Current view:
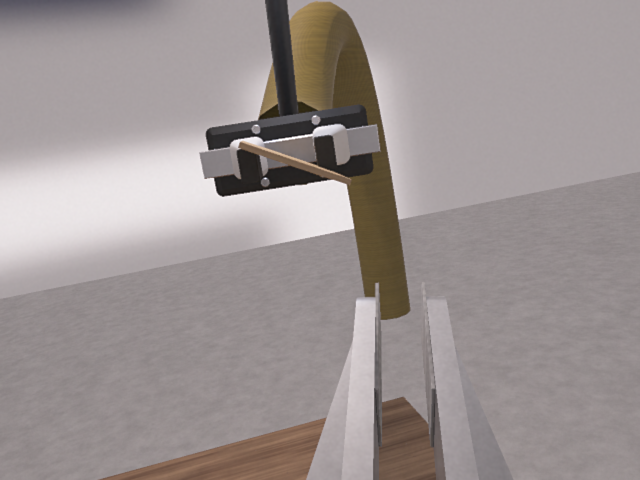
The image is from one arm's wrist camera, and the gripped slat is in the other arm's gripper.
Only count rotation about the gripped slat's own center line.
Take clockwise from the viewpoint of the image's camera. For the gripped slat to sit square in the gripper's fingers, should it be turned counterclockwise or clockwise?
counterclockwise

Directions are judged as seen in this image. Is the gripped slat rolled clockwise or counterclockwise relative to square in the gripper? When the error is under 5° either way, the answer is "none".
clockwise

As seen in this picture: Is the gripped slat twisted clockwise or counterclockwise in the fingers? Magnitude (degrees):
clockwise, 28°

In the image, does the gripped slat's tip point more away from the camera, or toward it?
toward
